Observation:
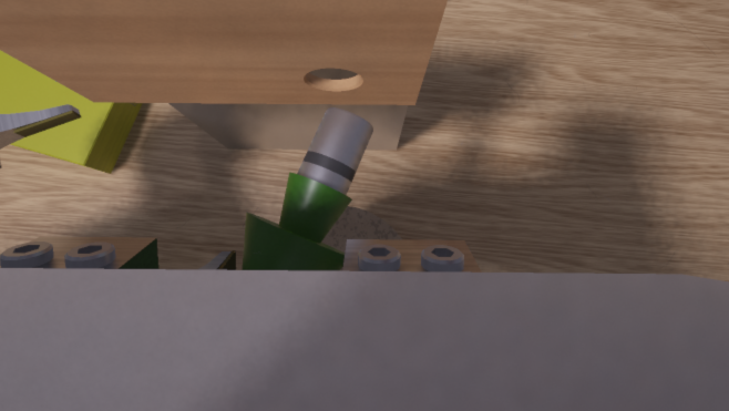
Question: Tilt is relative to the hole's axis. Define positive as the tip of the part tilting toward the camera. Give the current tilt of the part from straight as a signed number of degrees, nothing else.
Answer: 2
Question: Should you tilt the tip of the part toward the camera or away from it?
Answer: away
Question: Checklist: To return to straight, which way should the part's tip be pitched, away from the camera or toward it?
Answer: The tip should be pitched 2° away from the camera.
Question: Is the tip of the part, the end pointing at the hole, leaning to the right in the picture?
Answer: Yes
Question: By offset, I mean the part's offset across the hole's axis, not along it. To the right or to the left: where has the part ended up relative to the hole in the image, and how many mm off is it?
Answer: To the right, 4 mm
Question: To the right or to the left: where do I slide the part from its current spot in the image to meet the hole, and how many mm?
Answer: To the left, 4 mm
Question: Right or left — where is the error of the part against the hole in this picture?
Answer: Right
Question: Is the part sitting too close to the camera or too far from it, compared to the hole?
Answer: Too close
